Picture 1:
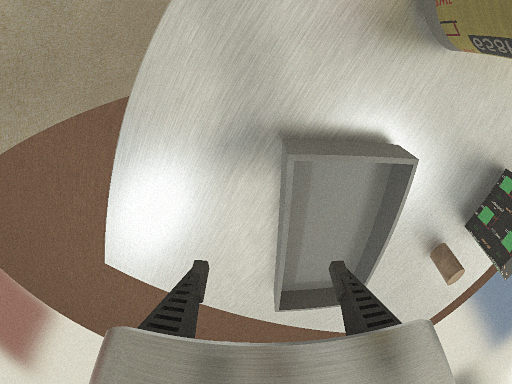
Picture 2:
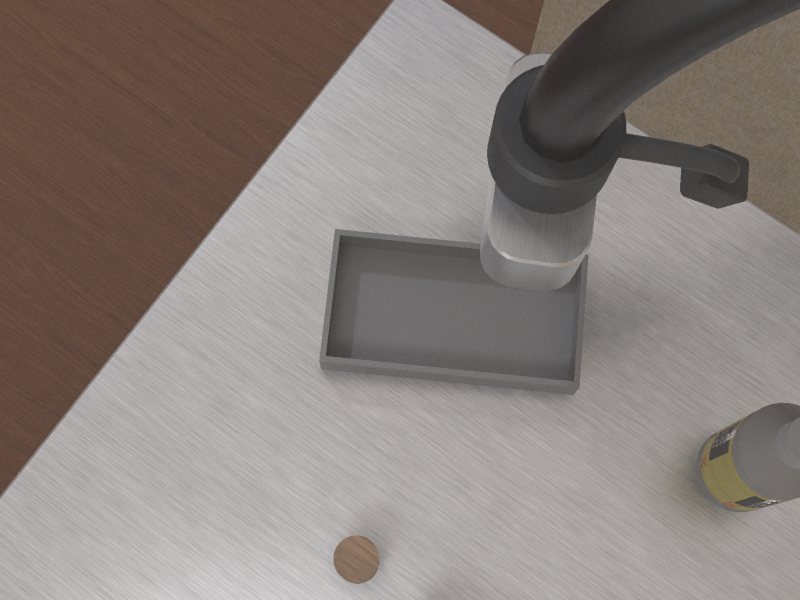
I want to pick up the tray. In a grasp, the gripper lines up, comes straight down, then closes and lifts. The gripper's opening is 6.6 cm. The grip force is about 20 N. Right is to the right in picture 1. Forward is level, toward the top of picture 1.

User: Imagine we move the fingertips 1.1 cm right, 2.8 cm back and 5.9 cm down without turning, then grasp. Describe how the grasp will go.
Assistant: It's held firmly, and lifts cleanly.

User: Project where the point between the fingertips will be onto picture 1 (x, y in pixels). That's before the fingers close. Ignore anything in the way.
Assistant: (279, 232)

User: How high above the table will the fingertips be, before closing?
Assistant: 0.8 cm

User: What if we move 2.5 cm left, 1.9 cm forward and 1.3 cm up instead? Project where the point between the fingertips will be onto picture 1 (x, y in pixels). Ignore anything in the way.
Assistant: (215, 261)

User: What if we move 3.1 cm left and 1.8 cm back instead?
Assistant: (217, 284)

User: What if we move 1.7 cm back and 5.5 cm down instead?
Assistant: (266, 225)

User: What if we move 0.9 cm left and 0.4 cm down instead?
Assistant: (253, 261)

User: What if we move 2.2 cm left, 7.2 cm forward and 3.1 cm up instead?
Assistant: (194, 167)

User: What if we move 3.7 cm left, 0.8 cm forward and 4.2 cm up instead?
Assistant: (182, 329)

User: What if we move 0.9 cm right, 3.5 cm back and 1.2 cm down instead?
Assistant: (280, 285)
